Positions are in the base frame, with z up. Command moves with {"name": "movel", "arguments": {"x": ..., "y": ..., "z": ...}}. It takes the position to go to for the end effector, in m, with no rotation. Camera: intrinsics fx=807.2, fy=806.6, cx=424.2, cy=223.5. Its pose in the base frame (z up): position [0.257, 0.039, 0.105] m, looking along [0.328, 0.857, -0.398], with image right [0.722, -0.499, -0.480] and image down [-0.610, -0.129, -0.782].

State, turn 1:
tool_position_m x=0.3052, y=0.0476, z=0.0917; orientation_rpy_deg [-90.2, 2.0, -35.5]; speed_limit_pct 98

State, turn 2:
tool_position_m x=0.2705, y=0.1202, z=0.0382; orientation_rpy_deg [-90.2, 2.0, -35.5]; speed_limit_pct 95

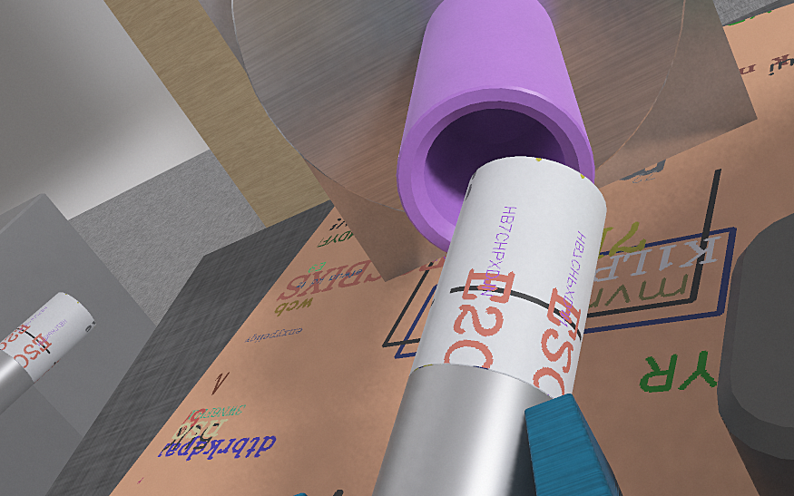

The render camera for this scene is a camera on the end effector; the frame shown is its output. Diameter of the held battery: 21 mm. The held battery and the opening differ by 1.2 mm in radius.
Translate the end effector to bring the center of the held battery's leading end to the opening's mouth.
{"name": "movel", "arguments": {"x": 0.2719, "y": 0.1318, "z": 0.0396}}

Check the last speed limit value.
95%

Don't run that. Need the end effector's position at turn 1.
x=0.3052, y=0.0476, z=0.0917

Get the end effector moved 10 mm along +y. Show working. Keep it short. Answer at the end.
Now at x=0.2705, y=0.1202, z=0.0382
Move by x=0.0000, y=0.0100, z=0.0000
x: 0.2705 + 0.0000 = 0.2705
y: 0.1202 + 0.0100 = 0.1302
z: 0.0382 + 0.0000 = 0.0382
Answer: {"name": "movel", "arguments": {"x": 0.2705, "y": 0.1302, "z": 0.0382}}
